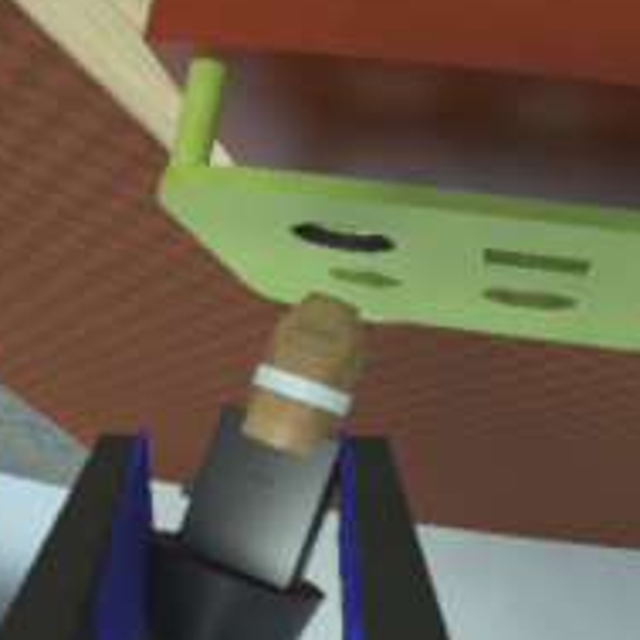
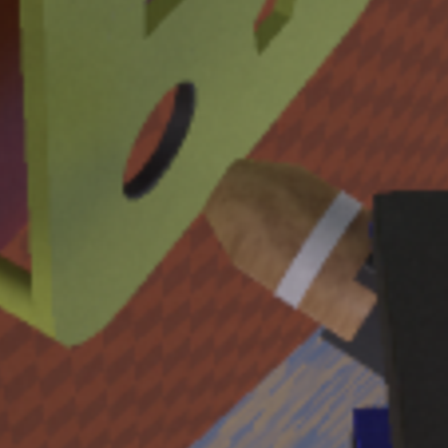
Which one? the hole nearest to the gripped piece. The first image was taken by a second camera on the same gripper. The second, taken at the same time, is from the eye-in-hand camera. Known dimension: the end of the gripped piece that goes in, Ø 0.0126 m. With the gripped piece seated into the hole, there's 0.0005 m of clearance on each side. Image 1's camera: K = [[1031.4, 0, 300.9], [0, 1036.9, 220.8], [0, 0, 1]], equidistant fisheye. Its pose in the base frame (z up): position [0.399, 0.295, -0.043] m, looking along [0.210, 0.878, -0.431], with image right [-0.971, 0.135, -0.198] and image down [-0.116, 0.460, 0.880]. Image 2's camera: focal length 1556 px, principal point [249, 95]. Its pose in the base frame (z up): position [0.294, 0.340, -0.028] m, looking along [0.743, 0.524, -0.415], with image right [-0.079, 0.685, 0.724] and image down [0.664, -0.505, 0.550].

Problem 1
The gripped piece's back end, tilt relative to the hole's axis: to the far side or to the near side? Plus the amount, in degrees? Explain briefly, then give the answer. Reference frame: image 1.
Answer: If it were straight, the gripped piece would be seen about 80° from end-on
It's seen about 83° from end-on
Its back end leans 83 - 80 = 3° to the far side, so its tip points to the near side
So: 3° to the far side

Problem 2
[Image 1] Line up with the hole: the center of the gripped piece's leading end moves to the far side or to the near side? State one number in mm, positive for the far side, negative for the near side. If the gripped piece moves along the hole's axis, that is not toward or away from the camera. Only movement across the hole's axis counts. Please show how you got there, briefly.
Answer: Image 1: tip at [334, 300], hole at [342, 238]
Image 2: tip at [220, 184], hole at [160, 141]
Let g be the gap along the axis, d the offset away from image 1's camera, and s the offset to the right in image 1
s ≈ 0.3 mm
In image 1 it looks 8.1 mm out along the axis: 0.97 g + 0.23 d = 8.1
In image 2 it looks 1.1 mm across the axis (down is positive): -0.7 d - 0.72 s = 1.1
Solving: g = 8.8 mm, d = -1.9 mm
So: 1.9

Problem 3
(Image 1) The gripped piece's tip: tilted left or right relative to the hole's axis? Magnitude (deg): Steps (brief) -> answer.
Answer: Tip at [334, 300]
30 mm back along its center line: [255, 518]
If it were straight, that would be at [296, 529]
The difference has a component of 42.7 px left
At about 7.82 px/mm, that's 42.7 / 7.82 = 5.5 mm
Its back end leans asin(5.5 / 30) = 11° that way, so its tip points right
So: 11° right
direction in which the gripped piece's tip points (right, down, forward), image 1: [0.34, -0.92, 0.17]
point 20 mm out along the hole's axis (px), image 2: [321, 225]
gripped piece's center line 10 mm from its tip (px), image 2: [300, 237]
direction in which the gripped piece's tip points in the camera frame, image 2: [-0.83, -0.54, 0.14]
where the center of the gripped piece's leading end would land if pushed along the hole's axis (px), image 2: [151, 148]
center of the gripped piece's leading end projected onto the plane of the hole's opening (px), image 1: [345, 235]
